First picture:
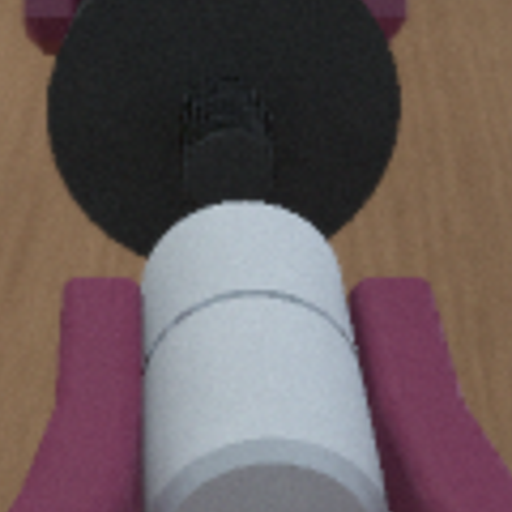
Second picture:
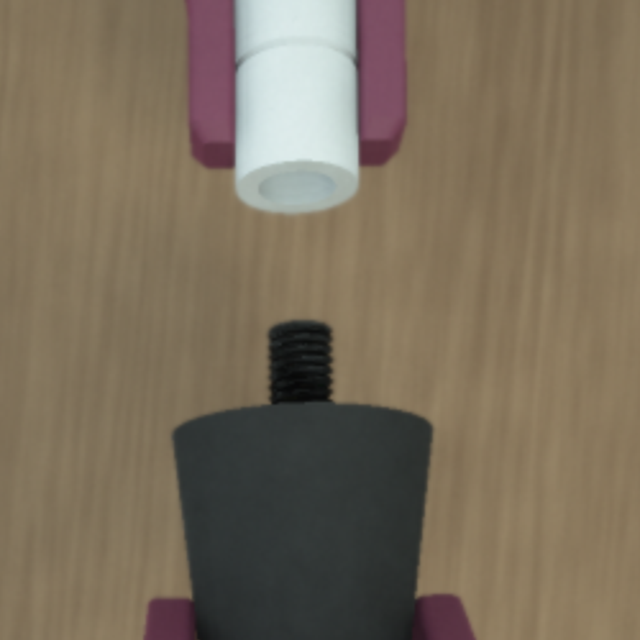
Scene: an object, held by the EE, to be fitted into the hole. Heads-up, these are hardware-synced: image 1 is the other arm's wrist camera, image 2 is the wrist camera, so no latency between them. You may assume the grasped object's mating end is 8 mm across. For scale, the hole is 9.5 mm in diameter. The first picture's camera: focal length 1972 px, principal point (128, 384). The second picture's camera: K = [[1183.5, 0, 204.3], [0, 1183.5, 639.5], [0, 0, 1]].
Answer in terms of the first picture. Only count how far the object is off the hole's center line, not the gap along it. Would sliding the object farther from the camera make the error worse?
No

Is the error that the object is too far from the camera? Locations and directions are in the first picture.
No

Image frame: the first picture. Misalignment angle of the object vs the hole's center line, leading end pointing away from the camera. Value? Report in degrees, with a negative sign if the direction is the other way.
0.0

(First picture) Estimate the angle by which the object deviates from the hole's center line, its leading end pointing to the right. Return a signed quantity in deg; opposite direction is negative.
0.0
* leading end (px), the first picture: (229, 175)
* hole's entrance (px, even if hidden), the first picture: (241, 293)
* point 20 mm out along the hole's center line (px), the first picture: (229, 181)
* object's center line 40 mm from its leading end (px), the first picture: (211, 10)
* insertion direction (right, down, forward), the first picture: [0.00, 0.50, -0.87]
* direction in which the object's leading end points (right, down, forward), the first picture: [0.00, 0.50, -0.87]
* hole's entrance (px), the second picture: (297, 188)
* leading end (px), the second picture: (300, 329)
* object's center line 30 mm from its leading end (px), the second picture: (303, 579)
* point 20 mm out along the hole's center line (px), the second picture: (299, 350)
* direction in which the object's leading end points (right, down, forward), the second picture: [-0.01, -1.00, 0.05]
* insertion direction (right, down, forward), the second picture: [-0.01, -1.00, 0.05]
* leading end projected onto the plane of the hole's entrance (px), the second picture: (298, 182)
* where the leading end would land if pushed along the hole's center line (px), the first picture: (240, 275)
